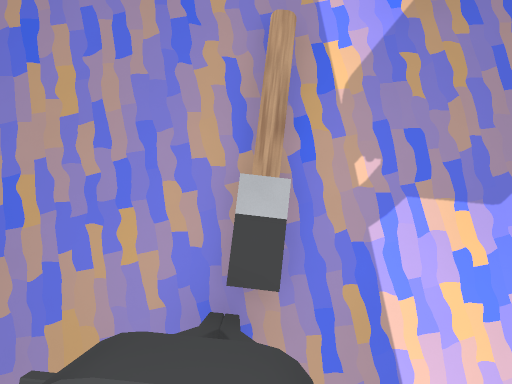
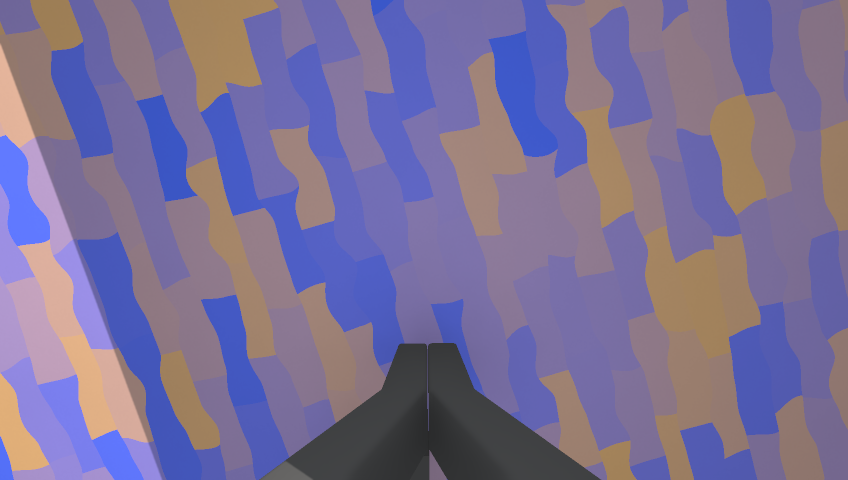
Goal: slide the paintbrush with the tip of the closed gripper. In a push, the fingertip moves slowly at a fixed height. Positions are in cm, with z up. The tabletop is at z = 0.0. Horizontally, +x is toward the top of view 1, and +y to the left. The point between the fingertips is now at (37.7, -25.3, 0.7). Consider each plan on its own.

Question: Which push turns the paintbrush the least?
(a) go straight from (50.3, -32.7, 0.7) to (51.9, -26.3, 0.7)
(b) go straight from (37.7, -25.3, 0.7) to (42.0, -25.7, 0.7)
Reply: (b)

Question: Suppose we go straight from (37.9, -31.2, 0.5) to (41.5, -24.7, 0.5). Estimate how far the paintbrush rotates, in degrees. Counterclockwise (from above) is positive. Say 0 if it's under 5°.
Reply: -21

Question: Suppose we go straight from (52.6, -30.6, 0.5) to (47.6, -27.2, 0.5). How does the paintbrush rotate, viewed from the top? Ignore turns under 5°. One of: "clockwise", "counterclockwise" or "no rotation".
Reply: counterclockwise

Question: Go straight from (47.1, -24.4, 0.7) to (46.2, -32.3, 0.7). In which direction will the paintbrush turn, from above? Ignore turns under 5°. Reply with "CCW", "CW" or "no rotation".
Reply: CCW

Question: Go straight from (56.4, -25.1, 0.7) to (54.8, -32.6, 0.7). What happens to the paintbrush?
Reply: It slides, and turns clockwise by about 30° (seen from above).
